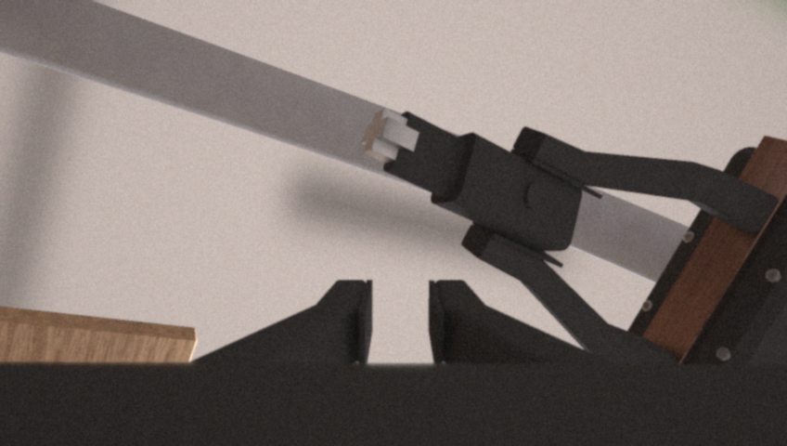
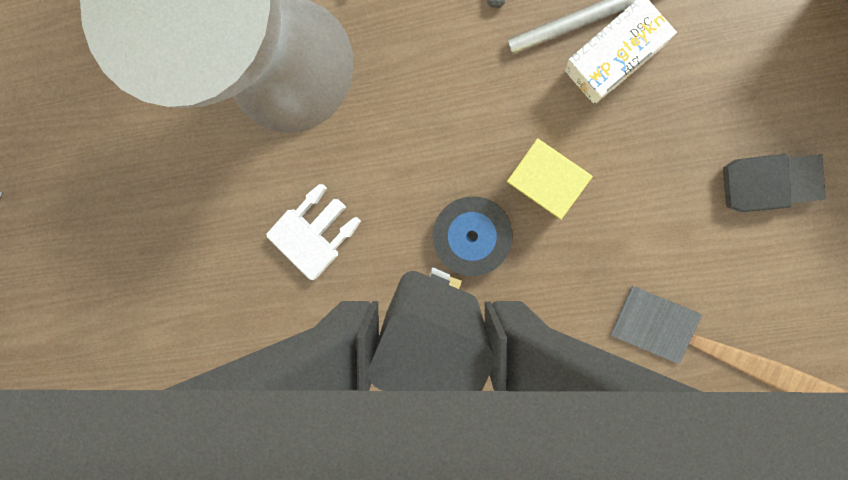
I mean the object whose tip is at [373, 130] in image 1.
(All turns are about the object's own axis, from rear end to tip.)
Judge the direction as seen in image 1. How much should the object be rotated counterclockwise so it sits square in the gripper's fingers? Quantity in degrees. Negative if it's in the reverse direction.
-23

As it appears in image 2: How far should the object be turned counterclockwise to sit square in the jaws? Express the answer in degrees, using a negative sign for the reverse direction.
23

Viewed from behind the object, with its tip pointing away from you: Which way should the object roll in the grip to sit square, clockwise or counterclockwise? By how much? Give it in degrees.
counterclockwise, 23°
